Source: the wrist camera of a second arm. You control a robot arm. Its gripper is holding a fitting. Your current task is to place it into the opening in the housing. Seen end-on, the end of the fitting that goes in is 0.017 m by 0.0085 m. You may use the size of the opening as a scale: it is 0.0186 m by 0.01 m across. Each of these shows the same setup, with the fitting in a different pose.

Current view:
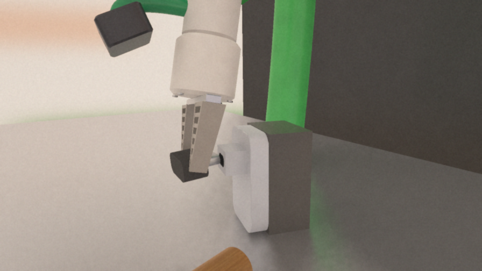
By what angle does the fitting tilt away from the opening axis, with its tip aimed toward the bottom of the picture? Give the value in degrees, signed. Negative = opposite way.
-7

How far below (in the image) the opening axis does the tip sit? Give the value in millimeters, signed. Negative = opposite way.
-2.1

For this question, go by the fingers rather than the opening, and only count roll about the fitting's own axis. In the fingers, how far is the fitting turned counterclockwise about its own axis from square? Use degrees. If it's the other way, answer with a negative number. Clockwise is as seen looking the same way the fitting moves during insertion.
-9
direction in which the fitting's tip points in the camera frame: [0.89, -0.19, 0.41]

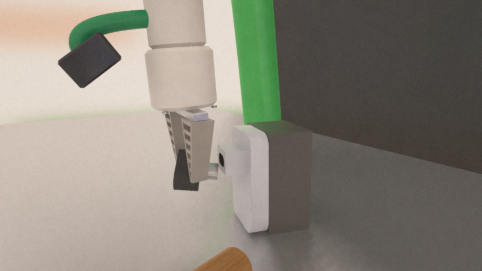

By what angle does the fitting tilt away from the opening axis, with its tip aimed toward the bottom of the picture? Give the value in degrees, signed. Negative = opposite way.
10

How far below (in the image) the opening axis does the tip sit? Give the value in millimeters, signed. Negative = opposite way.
9.9

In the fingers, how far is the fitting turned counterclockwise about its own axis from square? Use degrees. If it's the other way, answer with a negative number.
-30
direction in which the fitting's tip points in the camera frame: [1.00, 0.07, 0.06]

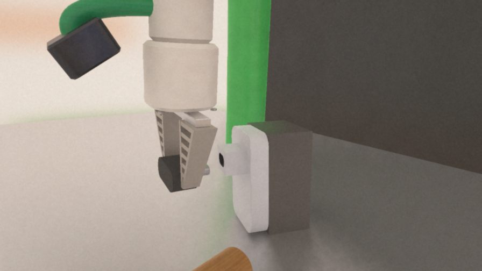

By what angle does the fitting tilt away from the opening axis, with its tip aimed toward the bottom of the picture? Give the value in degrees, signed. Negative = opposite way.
-2

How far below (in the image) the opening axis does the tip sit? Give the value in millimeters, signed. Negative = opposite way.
5.7

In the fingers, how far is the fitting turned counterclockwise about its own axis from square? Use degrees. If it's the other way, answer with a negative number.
-3
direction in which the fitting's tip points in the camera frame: [0.87, -0.09, 0.48]

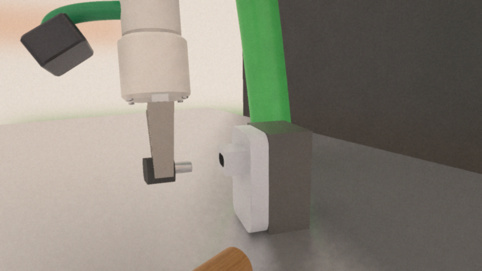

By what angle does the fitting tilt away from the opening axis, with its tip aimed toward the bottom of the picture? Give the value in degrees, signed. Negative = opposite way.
0

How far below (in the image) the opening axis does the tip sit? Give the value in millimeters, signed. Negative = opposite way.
3.0

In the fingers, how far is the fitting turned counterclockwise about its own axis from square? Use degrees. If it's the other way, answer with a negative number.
0
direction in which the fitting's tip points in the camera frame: [0.93, -0.06, 0.36]

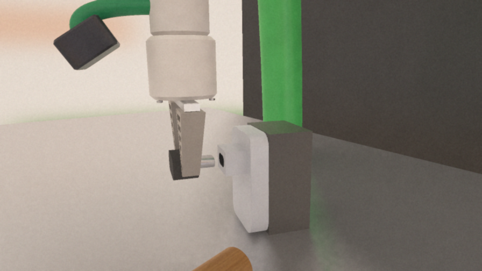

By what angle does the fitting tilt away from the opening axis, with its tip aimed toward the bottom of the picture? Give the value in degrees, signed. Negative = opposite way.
0

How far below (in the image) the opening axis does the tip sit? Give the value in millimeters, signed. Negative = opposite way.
0.0

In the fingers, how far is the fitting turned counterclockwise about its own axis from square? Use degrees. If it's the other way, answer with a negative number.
0
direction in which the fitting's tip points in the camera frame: [0.96, -0.07, 0.28]

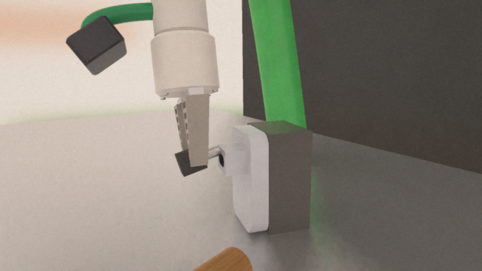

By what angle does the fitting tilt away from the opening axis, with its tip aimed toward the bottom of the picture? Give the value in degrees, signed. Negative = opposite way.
-16

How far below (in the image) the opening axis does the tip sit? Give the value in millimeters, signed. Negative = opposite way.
-8.8

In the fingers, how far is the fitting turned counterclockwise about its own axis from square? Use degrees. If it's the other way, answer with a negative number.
0
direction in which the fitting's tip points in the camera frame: [0.91, -0.34, 0.23]

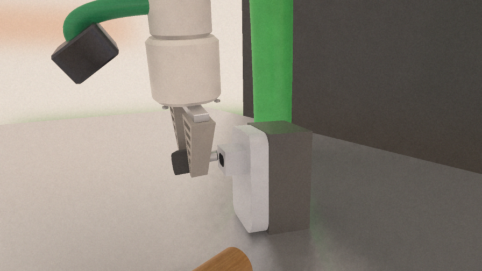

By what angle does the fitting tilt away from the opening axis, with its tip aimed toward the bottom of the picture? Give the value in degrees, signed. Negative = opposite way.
-5

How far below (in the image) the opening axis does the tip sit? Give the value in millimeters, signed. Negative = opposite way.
-4.5

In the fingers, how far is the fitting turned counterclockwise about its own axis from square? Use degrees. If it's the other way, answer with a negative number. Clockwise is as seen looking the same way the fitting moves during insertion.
23
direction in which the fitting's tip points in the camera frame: [0.98, -0.18, 0.02]

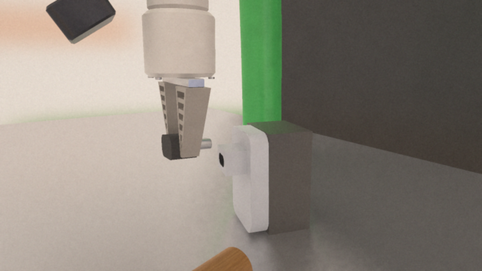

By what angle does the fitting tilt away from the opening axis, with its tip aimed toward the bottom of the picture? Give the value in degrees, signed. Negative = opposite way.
-1

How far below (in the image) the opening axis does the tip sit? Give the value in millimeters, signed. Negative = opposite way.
-15.4

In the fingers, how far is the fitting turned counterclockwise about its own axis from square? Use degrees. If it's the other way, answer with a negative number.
8
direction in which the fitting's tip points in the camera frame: [0.92, -0.08, 0.39]
